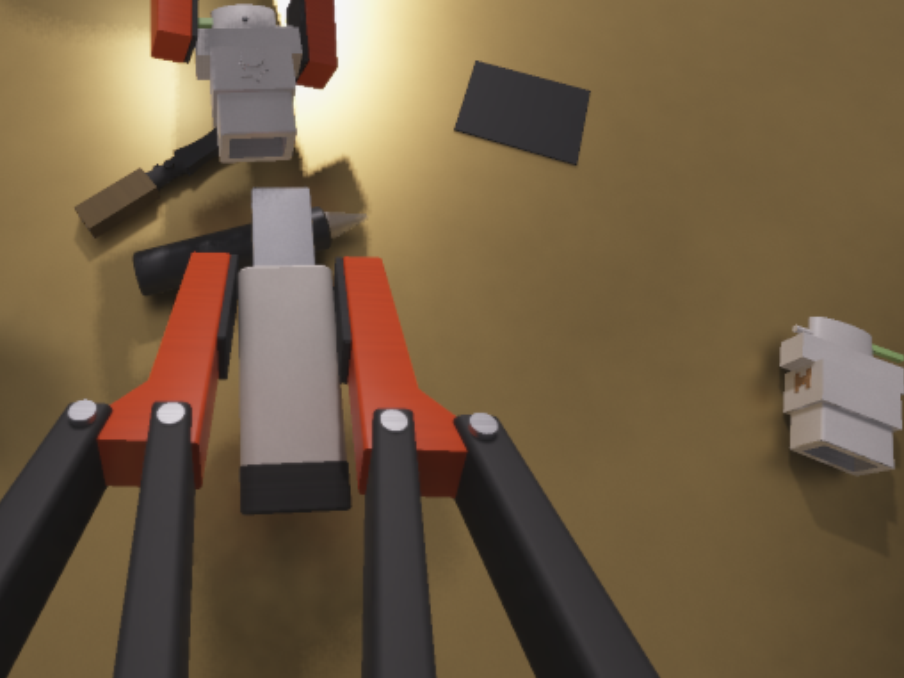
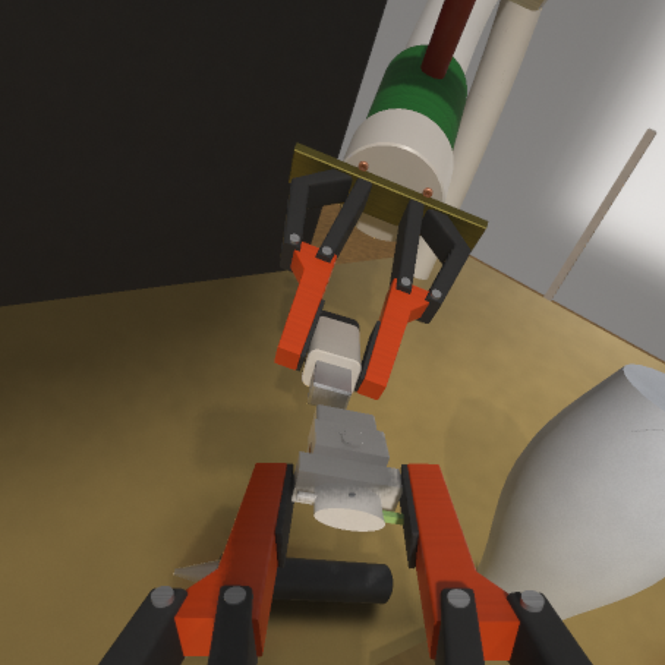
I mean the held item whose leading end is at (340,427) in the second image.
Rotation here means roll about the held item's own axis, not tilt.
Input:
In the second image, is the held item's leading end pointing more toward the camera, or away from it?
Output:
Away
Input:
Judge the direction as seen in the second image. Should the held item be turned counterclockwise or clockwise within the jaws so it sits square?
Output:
Counterclockwise
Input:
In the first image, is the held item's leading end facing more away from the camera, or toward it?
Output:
Toward
